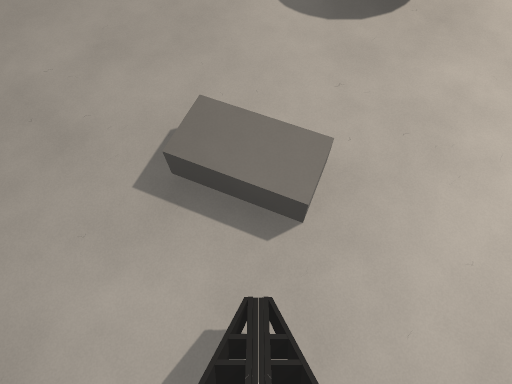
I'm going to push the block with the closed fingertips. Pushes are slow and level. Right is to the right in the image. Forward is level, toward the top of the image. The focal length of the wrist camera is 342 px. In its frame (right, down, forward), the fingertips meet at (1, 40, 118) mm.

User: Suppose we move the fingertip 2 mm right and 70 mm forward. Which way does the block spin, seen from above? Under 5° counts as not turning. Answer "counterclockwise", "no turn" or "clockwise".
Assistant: counterclockwise
